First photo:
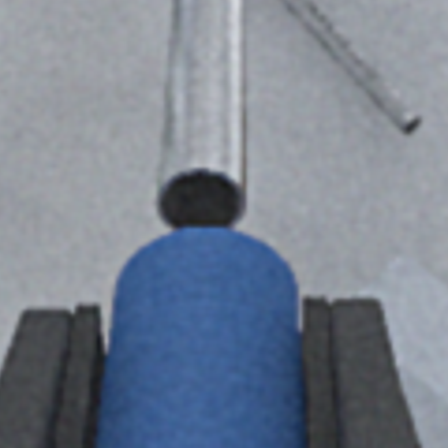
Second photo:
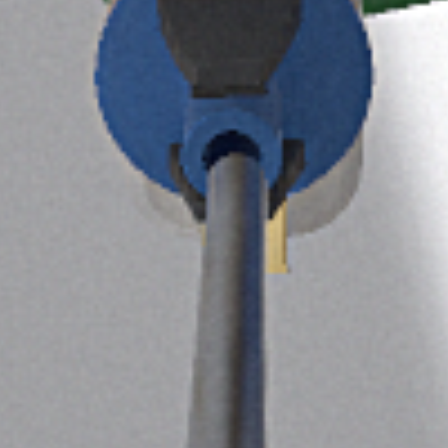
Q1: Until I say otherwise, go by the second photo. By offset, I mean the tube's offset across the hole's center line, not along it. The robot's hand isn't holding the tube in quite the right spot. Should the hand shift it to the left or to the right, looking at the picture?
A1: It should shift it to the left.

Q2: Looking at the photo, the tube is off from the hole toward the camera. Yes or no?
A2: Yes

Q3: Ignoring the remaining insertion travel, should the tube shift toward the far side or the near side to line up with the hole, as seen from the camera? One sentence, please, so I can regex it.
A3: It should shift toward the far side.
